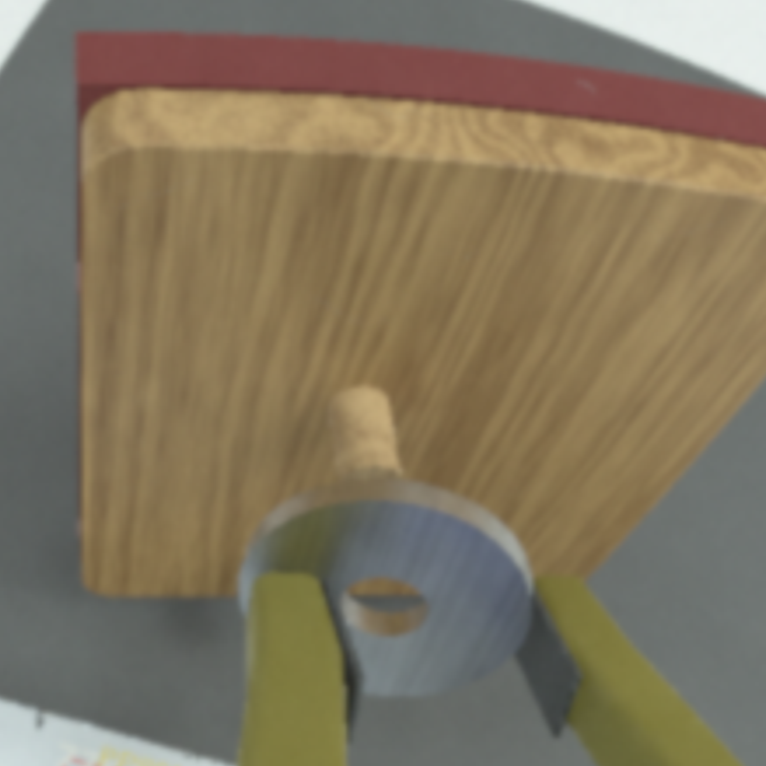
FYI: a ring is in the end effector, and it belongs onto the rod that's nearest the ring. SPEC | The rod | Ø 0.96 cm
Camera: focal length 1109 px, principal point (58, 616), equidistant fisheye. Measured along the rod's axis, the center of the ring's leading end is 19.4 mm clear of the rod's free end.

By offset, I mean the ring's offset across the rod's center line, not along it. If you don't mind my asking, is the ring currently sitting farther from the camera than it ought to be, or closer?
closer

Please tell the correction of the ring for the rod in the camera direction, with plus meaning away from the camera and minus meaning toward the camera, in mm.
+4.8 mm

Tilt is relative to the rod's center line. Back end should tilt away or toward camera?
away

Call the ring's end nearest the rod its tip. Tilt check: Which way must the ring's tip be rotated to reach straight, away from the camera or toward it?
The tip must be rotated 18.9° toward the camera.

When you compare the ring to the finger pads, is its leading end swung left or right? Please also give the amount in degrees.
Unclear from this view: probably between 6.0 degrees right and 35.0 degrees right. A closer look or another angle would help.

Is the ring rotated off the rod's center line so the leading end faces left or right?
right

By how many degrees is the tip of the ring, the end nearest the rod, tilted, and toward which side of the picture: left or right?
9.9° to the right
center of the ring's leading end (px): (386, 584)
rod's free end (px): (370, 481)
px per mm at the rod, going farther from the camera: 3.1
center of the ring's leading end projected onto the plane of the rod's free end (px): (370, 466)
